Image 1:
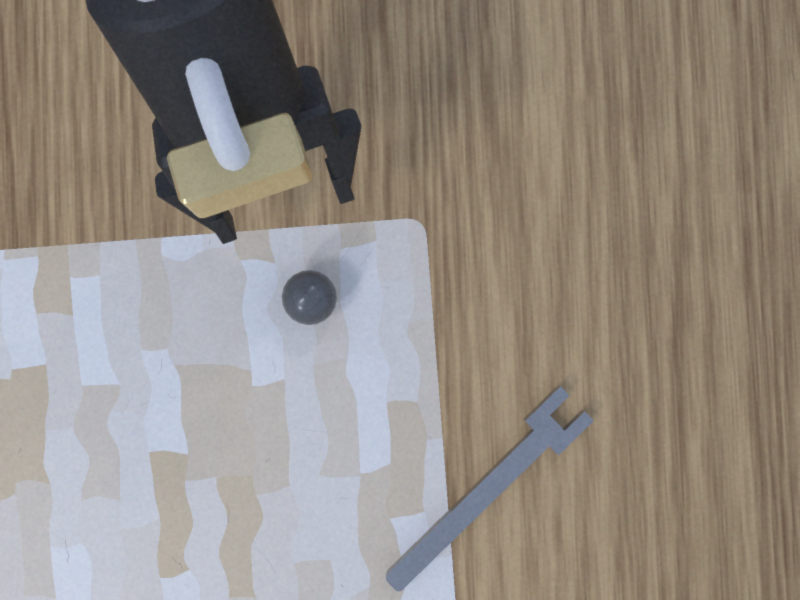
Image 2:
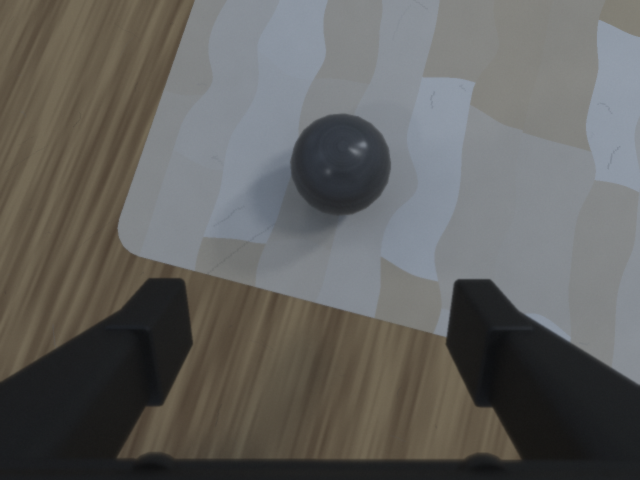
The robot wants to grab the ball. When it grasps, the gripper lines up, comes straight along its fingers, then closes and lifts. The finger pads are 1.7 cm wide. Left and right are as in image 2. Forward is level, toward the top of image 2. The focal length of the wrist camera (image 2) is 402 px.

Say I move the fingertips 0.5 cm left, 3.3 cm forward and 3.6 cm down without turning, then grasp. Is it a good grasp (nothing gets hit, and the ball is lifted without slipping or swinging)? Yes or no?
No

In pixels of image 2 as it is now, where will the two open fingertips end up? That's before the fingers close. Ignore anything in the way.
(212, 213) and (396, 214)

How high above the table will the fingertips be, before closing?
1.9 cm

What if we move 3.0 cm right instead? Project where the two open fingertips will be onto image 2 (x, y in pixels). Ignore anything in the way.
(310, 312) and (569, 313)

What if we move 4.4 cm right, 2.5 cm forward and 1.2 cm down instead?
(361, 224) and (584, 225)

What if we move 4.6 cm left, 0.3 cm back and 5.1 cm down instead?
(108, 317) and (281, 318)

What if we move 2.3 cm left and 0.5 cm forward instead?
(98, 291) and (355, 292)

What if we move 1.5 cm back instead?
(186, 376) and (452, 376)

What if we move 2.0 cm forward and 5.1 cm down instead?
(235, 257) and (403, 257)
